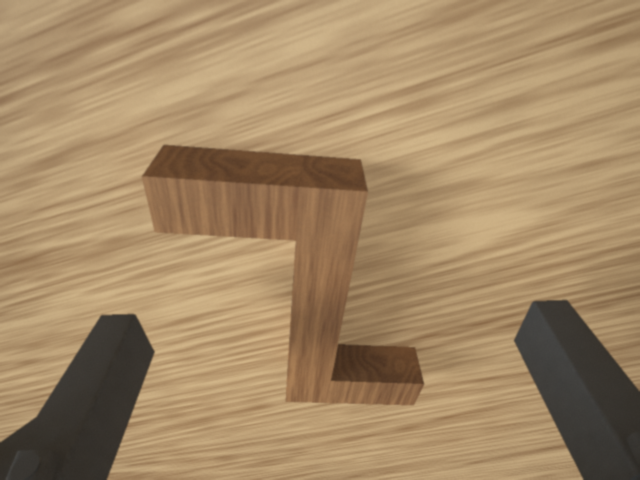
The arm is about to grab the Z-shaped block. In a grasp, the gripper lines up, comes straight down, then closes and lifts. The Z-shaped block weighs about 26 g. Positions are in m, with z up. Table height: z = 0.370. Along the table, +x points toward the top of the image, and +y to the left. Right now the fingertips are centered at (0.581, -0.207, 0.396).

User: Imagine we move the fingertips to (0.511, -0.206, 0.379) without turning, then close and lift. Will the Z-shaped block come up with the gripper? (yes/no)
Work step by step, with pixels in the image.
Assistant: Open fingertips: (205, 402) and (447, 394)
Their height above the table: 0.009 m
Way in: clear.
The fingers overlap it by 0.007 m from their tips.
They meet a corner or a slope.
That's too steep for friction to hold.
Answer: no

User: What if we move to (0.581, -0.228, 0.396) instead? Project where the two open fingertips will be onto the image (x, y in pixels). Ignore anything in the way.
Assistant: (222, 333) and (597, 321)

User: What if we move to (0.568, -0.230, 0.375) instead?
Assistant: (246, 305) and (549, 295)

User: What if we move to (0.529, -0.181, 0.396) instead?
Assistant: (117, 425) and (403, 416)

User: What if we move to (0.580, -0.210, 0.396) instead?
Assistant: (157, 336) and (531, 324)

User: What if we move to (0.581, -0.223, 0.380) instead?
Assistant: (218, 288) and (551, 277)
